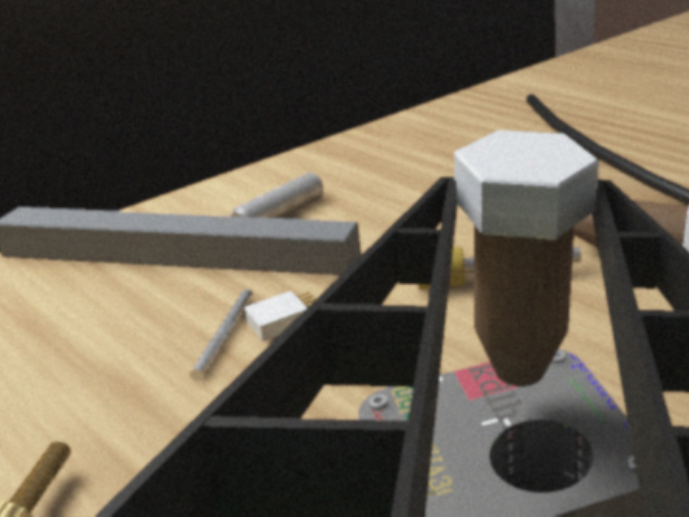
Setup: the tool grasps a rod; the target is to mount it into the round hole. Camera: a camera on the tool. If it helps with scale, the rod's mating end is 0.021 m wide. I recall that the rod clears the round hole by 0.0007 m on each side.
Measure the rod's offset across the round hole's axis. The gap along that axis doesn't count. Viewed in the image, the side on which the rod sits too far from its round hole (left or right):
Left

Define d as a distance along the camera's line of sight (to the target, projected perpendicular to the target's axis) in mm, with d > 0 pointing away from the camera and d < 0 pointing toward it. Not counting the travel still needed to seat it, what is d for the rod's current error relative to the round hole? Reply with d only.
14.3

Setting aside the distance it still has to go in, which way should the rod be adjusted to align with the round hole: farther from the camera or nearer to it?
Nearer

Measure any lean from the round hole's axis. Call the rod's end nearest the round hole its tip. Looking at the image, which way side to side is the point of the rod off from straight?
Left

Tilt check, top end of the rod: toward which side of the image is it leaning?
Right

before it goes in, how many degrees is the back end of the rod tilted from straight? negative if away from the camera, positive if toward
+2°

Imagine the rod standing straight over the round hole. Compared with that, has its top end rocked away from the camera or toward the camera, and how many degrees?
Toward the camera, 2 degrees.
